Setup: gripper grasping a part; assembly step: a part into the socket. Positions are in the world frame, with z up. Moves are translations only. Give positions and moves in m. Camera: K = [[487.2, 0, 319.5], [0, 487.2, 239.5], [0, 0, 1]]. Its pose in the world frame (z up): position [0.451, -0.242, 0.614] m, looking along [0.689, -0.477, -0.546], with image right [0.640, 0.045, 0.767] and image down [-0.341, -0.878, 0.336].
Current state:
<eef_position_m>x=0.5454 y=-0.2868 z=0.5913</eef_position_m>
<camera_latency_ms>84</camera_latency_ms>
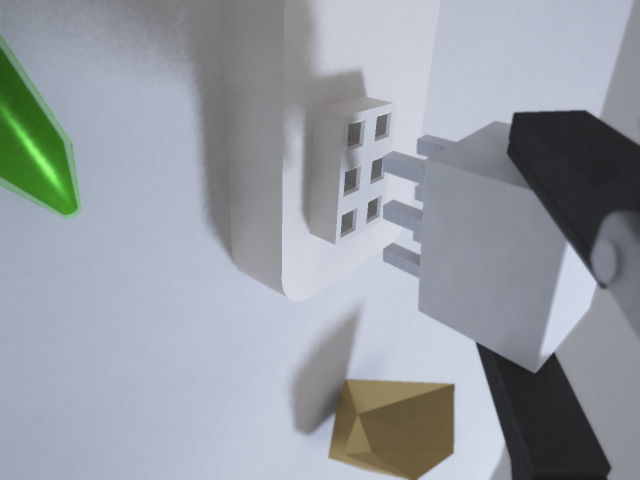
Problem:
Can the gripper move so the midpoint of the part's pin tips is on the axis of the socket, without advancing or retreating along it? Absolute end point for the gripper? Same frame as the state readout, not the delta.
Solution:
x=0.5519 y=-0.2868 z=0.5913
